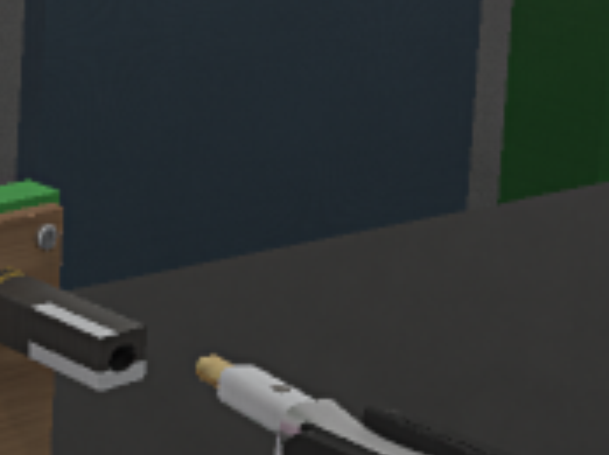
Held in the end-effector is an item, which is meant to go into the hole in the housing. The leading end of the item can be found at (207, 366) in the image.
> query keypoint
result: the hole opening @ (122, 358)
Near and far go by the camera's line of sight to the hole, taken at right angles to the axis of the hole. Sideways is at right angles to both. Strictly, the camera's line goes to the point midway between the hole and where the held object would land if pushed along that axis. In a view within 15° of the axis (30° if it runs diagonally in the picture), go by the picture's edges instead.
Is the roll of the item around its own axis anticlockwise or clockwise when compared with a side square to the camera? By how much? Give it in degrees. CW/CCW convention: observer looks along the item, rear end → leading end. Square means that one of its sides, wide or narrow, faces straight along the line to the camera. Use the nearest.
Can't tell exactly from this view: probably between 12° anticlockwise and 52° anticlockwise. I'd look again from closer, or from another side.
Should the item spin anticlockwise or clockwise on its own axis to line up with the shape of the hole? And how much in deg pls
Hard to tell from this view: probably between 17° clockwise and 23° anticlockwise. A closer look or another angle would help.
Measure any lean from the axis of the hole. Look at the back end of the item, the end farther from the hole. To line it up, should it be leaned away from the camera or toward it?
Away
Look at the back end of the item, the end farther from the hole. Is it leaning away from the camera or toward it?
Toward it
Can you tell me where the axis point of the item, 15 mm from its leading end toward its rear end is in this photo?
(255, 394)
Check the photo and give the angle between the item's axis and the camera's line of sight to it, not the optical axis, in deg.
41
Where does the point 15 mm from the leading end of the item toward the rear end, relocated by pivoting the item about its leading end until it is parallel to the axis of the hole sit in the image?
(266, 392)
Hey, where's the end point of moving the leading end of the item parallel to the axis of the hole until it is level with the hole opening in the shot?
(136, 335)
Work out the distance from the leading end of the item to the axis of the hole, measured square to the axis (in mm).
5.1
